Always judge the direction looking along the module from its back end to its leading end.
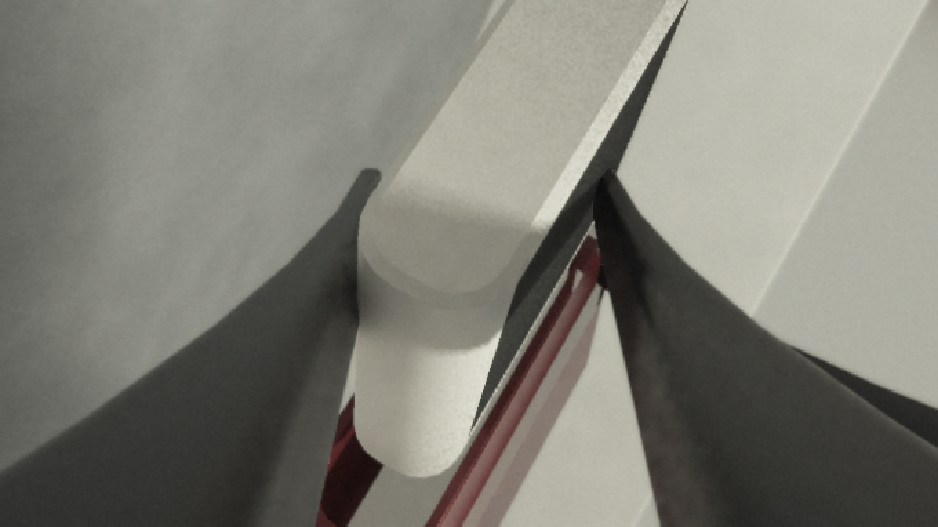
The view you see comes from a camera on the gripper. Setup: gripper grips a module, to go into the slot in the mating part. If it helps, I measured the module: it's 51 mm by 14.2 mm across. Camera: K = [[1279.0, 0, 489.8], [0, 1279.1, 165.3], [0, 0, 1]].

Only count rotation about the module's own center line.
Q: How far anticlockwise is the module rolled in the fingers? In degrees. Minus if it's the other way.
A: -29.1
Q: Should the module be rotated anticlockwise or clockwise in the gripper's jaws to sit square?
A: anticlockwise
